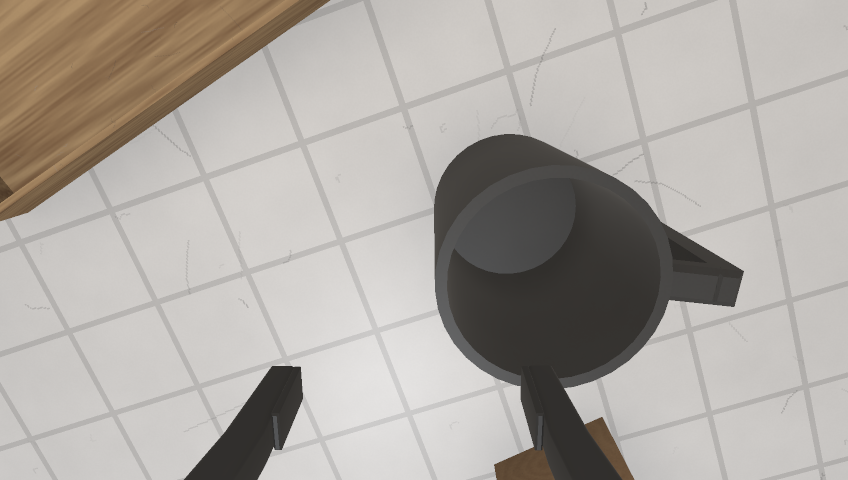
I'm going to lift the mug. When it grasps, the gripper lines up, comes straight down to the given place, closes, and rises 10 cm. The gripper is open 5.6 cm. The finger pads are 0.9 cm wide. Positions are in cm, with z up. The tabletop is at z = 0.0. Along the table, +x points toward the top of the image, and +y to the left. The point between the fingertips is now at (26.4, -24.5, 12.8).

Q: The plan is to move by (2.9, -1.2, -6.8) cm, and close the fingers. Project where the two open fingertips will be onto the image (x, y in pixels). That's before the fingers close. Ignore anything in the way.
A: (373, 214) and (529, 213)

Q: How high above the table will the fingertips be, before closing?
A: 6.0 cm

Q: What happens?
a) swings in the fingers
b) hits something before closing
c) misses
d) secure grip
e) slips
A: d

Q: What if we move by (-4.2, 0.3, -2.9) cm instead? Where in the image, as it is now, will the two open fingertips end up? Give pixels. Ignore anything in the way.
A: (320, 453) and (493, 453)

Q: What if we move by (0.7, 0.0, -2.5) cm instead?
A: (320, 318) and (508, 317)
